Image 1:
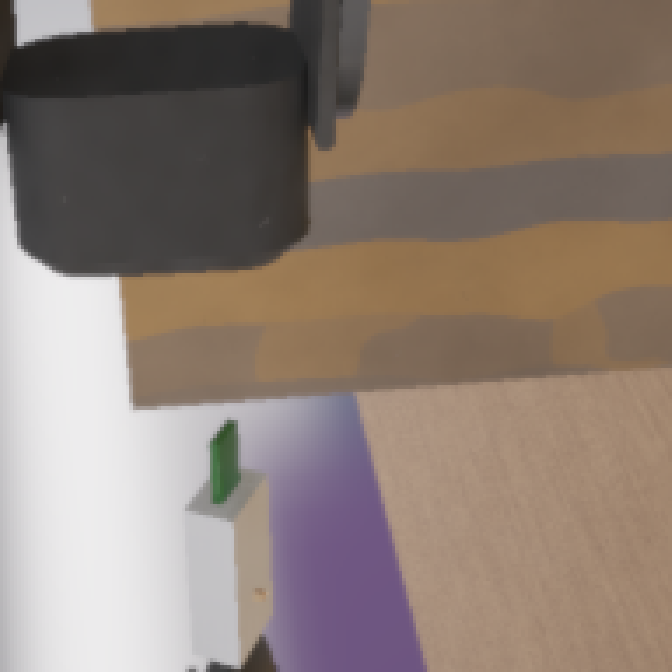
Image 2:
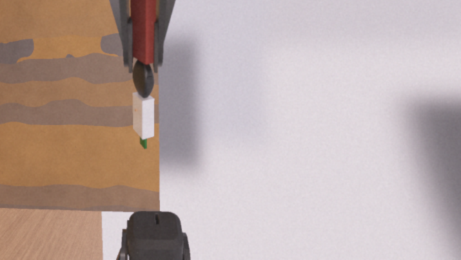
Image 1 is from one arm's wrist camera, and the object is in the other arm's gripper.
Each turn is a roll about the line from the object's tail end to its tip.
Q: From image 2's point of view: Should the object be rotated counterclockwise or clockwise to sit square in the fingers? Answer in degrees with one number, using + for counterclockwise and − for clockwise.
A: -26
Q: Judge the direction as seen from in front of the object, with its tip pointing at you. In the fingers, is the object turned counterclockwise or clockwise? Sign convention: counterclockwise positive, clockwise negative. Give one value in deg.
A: -26
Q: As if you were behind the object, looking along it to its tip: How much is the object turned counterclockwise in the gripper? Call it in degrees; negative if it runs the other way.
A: +26
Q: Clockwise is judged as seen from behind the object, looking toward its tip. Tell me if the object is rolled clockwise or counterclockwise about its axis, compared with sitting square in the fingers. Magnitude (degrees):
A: 26 degrees counterclockwise
